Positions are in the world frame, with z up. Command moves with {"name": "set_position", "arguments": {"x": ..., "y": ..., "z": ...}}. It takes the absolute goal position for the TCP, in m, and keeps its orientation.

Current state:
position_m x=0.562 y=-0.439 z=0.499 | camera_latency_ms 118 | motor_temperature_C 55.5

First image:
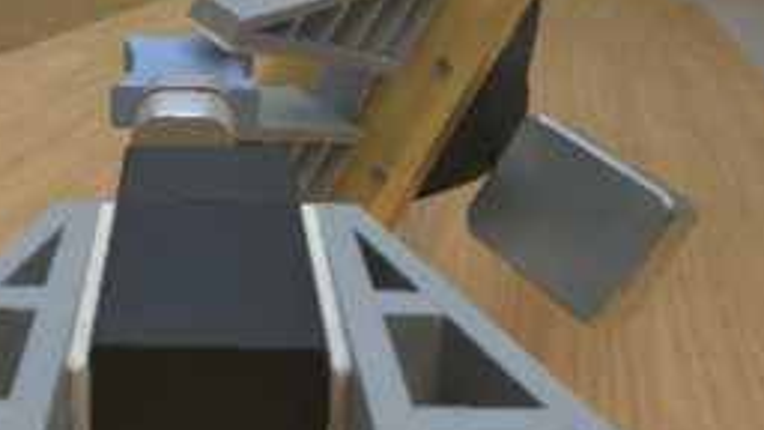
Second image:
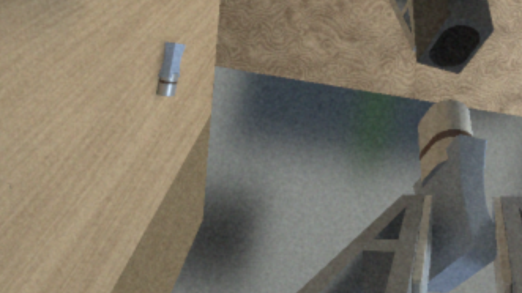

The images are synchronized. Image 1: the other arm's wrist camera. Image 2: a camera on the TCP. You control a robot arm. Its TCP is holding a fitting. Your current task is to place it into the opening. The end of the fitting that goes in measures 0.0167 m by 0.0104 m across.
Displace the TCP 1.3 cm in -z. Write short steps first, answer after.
Now at x=0.562 y=-0.439 z=0.499
Move by x=0.000 y=0.000 z=-0.013
x: 0.562 + 0.000 = 0.562
y: -0.439 + 0.000 = -0.439
z: 0.499 - 0.013 = 0.486
Answer: {"name": "set_position", "arguments": {"x": 0.562, "y": -0.439, "z": 0.486}}
